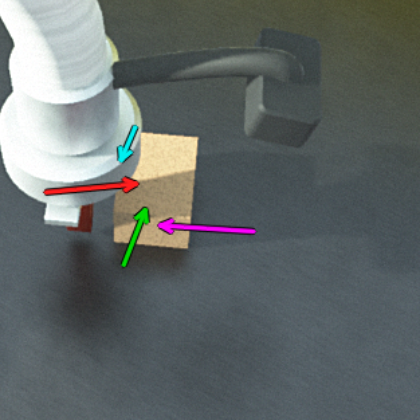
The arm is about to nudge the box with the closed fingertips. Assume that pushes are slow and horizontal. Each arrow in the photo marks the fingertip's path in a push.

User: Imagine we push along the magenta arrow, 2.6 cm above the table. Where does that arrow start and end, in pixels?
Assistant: From (253, 231) to (160, 225)

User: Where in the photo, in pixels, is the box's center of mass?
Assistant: (156, 189)

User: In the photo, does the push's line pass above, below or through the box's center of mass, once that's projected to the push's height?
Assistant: Below it

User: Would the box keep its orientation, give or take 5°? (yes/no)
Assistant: no
